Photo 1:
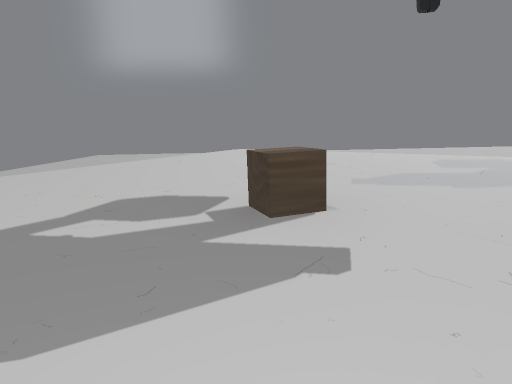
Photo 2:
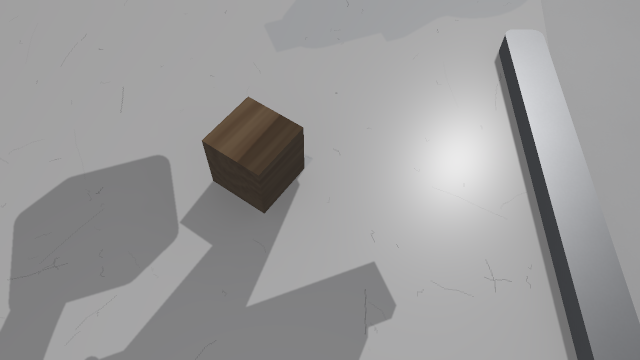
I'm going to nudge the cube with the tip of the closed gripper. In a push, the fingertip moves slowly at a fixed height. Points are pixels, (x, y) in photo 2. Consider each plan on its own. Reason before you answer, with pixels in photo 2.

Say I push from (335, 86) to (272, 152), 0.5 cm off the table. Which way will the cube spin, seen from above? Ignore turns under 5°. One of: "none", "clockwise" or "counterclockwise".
Center of mass: (256, 155)
The line of the push goes through the center of mass.
That leaves almost no lever to turn it.
Answer: none

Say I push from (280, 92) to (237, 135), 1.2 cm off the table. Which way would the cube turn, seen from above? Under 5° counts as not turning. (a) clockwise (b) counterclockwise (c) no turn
Center of mass: (256, 155)
Looking along the push, its line passes 1.2 cm right of the center of mass.
Pushing on the right turns it counterclockwise.
Answer: b
